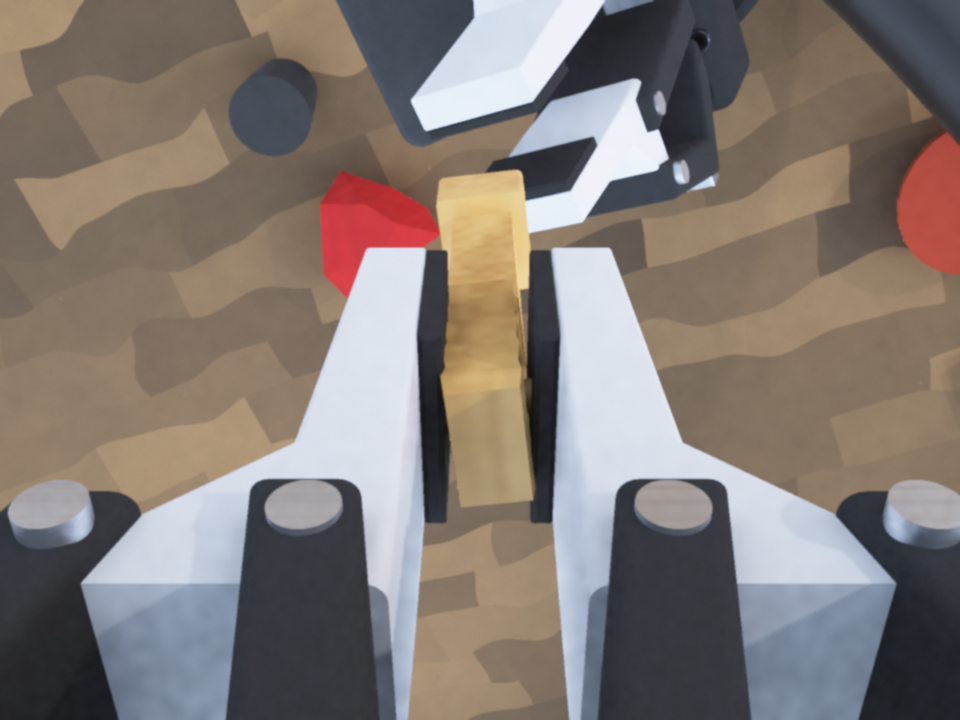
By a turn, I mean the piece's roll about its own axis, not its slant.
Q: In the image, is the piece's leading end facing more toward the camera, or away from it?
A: Away
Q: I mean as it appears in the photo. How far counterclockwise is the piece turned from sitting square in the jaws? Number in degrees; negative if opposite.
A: +7
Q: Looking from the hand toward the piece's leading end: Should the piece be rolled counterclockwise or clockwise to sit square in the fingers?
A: Clockwise
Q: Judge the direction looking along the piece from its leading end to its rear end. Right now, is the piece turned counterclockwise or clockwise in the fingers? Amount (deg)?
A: 7° clockwise
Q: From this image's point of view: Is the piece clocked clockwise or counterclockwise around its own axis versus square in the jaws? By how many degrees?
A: 7° counterclockwise
